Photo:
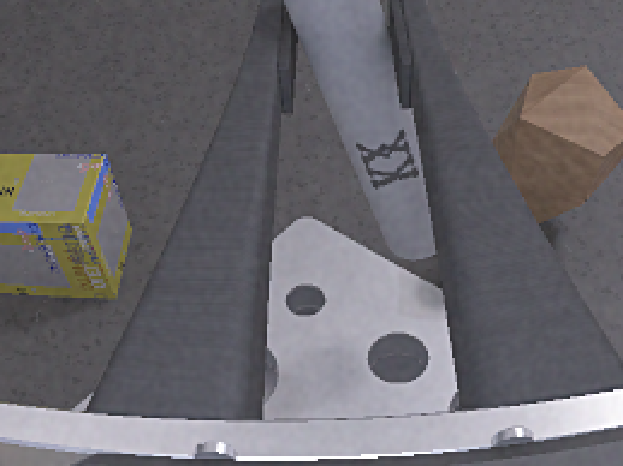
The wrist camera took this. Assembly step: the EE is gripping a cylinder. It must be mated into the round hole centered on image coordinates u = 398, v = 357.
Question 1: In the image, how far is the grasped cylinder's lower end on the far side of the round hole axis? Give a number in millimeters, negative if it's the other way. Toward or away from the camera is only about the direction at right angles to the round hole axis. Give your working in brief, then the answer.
Bottom at [419, 236], round hole at [398, 357]
Gap along the axis ≈ 47.0 mm
Pushed straight in, it lands at [415, 315]
Its miss has a component of 42.5 px farther from the camera
Scale that way ≈ 2.24 px/mm
Offset = 42.5 / 2.24 = 19.0 mm
Answer: +19.0

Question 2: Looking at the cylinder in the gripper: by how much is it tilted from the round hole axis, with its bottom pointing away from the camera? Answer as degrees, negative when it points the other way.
+4

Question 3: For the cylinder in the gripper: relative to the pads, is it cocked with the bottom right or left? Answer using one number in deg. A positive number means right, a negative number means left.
+15

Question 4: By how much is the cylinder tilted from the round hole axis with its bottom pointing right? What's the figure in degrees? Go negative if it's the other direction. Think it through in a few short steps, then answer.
Bottom at [419, 236]
50 mm back along its center line: [380, 130]
If it were straight, that would be at [425, 120]
The difference has a component of 44.7 px left
At about 3.58 px/mm, that's 44.7 / 3.58 = 12.5 mm
Its top leans asin(12.5 / 50) = 14° that way, so its bottom points right
Answer: +14

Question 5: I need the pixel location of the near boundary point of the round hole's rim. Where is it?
[396, 383]

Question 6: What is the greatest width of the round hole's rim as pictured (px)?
61

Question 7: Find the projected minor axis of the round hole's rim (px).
51

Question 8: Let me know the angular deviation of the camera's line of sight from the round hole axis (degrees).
31

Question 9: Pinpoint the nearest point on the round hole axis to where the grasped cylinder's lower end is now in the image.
[400, 281]
